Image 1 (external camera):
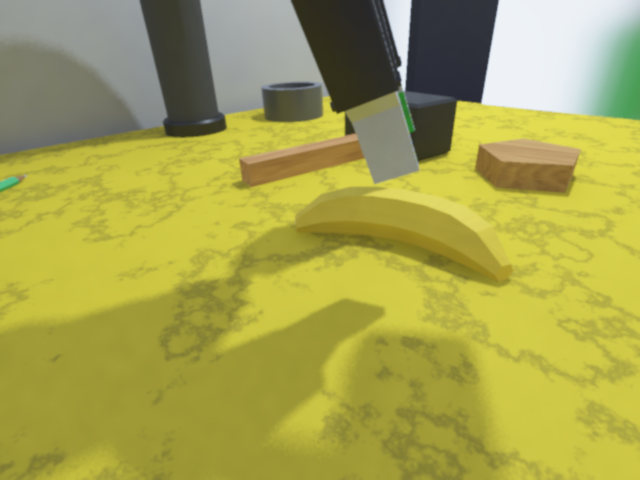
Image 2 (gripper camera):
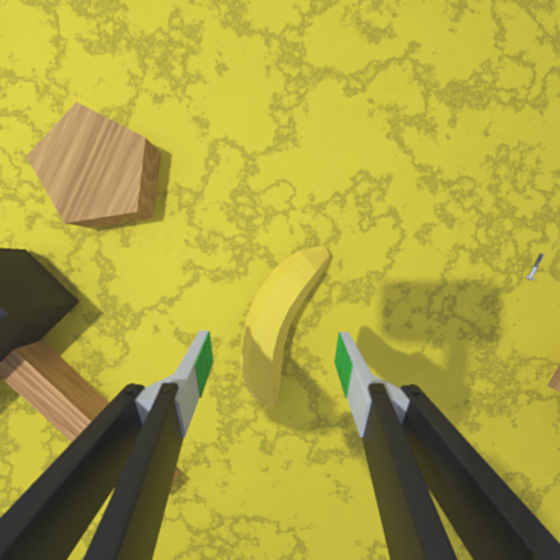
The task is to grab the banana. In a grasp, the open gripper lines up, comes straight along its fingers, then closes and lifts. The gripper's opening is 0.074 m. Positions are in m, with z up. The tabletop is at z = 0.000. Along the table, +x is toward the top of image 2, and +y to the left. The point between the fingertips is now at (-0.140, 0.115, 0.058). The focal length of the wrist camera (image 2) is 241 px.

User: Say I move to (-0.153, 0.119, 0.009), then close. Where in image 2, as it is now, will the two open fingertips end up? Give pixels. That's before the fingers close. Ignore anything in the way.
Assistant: (223, 342) and (315, 343)

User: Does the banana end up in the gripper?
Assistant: Yes.

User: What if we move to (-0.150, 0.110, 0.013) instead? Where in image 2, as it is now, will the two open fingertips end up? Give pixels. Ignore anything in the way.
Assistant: (233, 340) and (327, 341)

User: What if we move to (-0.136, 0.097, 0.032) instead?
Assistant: (247, 328) and (352, 329)

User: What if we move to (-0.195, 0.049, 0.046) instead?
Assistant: (318, 421) and (429, 421)
